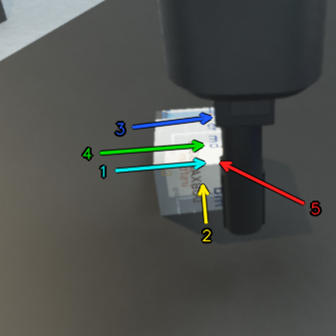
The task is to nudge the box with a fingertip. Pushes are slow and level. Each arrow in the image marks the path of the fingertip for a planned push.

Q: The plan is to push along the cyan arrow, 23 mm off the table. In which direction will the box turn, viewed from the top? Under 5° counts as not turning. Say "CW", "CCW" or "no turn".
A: CCW
